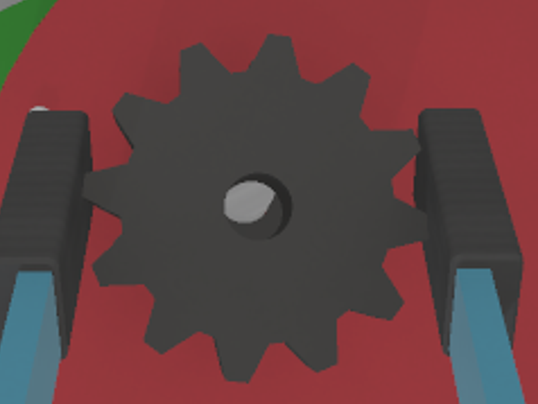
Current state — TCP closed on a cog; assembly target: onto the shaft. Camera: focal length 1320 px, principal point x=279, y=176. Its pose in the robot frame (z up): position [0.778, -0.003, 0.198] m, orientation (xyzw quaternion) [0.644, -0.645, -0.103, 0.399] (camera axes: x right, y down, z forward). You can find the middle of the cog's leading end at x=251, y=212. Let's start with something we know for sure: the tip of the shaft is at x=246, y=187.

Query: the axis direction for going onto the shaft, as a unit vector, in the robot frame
[-0.71, -0.33, -0.62]
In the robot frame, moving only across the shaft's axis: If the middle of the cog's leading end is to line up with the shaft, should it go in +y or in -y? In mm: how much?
0 mm
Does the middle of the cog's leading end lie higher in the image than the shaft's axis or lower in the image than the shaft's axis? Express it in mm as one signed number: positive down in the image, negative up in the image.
4
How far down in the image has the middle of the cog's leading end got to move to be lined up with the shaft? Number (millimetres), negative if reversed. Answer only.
-4
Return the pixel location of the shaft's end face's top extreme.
x=246, y=159
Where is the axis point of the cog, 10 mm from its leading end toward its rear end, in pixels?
x=256, y=208
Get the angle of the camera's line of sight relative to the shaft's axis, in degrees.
4
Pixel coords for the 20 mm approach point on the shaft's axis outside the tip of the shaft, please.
x=249, y=176
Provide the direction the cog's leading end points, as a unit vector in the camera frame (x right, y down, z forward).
[-0.08, 0.08, 0.99]
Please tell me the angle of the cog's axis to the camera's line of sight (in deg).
4
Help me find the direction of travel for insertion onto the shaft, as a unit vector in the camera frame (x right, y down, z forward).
[-0.04, 0.08, 1.00]
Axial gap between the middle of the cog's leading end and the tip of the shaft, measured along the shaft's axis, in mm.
Hard to tell when looking along the axis: about 0 to 17 mm. A look from the side would settle it.
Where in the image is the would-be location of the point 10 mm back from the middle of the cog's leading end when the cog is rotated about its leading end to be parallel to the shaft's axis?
x=253, y=208
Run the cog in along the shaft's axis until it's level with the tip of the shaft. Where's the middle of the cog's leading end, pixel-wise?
x=249, y=216
